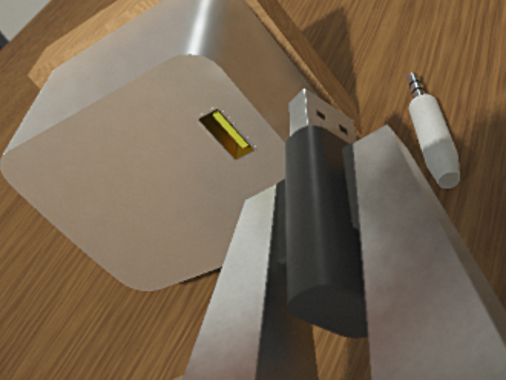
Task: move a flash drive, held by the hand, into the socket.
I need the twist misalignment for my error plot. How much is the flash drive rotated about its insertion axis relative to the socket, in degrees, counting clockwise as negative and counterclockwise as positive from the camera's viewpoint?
16.9°

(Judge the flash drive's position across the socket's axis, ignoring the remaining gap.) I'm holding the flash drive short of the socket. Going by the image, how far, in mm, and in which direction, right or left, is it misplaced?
17.6 mm, right

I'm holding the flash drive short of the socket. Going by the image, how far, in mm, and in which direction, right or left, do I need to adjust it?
17.6 mm, left

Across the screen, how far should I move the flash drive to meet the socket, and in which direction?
17.6 mm to the left

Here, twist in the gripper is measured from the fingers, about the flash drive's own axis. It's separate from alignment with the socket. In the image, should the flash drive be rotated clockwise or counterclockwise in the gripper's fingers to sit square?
clockwise

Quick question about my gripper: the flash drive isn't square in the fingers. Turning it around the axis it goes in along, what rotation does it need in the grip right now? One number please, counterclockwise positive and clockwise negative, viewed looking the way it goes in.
-14.9°

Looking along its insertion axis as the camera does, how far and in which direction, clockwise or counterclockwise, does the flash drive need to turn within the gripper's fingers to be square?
It needs to turn 14.9° clockwise in the fingers.

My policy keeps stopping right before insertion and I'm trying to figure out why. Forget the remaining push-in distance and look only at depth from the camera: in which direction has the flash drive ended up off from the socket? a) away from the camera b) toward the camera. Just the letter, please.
b
